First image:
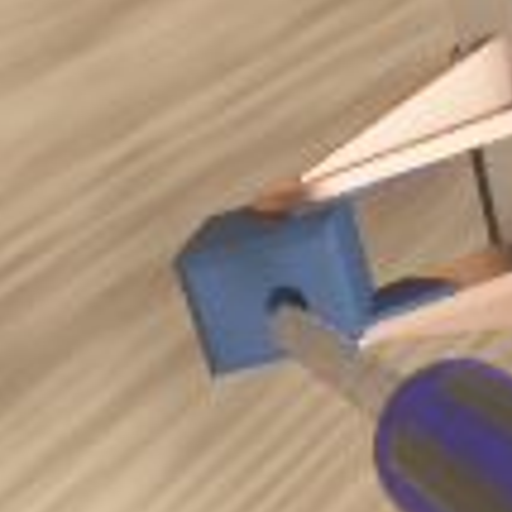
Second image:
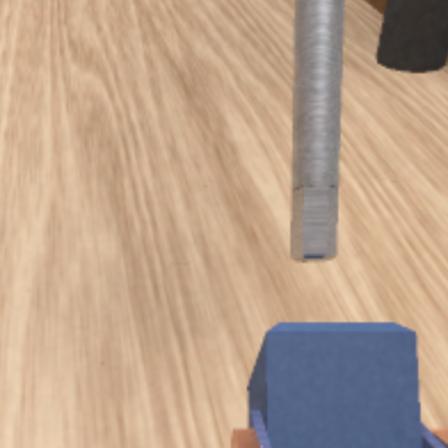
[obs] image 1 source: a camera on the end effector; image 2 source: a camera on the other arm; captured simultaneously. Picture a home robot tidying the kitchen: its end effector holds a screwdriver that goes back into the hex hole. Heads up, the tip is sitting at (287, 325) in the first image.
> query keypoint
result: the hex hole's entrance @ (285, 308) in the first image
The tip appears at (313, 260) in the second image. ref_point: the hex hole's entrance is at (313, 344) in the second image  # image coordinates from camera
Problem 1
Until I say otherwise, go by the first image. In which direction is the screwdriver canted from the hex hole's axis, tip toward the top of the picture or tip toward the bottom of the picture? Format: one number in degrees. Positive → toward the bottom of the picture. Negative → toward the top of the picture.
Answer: +4
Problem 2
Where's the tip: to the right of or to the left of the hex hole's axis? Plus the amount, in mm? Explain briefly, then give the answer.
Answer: Tip at (287, 325), hex hole at (285, 308)
Gap along the axis ≈ 12.8 mm
Pushed straight in, it lands at (294, 306)
Its miss has a component of 9.4 px right
Scale that way ≈ 6.04 px/mm
Offset = 9.4 / 6.04 = 1.6 mm
Final answer: right, 1.6 mm
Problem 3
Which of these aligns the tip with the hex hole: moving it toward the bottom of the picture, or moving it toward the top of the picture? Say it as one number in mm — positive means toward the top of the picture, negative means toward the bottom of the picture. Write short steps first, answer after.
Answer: Tip at (287, 325), hex hole at (285, 308)
Gap along the axis ≈ 12.8 mm
Pushed straight in, it lands at (294, 306)
Its miss has a component of 2.4 px toward the top of the picture
Scale that way ≈ 6.09 px/mm
Offset = 2.4 / 6.09 = 0.4 mm
Final answer: -0.4
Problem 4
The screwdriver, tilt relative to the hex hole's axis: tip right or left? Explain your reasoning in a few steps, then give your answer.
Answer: Tip at (287, 325)
50 mm back along its center line: (384, 394)
If it were straight, that would be at (250, 428)
The difference has a component of 134.0 px right
At about 8.09 px/mm, that's 134.0 / 8.09 = 16.6 mm
Its rear end leans asin(16.6 / 50) = 19° that way, so its tip points left
Final answer: left
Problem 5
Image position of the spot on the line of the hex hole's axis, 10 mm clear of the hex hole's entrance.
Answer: (279, 323)
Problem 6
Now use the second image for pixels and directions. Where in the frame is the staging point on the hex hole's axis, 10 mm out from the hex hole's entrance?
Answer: (311, 282)
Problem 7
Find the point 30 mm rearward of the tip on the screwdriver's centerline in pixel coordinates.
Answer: (318, 41)
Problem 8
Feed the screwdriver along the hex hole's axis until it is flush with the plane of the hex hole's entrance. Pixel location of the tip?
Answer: (315, 340)
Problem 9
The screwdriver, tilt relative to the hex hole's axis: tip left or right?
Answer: left
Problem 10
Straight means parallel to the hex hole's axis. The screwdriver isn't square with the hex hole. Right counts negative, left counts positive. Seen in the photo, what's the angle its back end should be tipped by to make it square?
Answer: 3°
